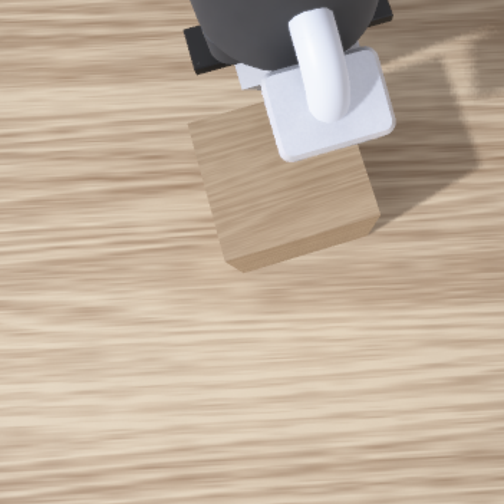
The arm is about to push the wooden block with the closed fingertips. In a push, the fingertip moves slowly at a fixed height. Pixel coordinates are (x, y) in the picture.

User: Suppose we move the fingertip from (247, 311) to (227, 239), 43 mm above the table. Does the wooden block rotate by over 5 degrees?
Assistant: Yes
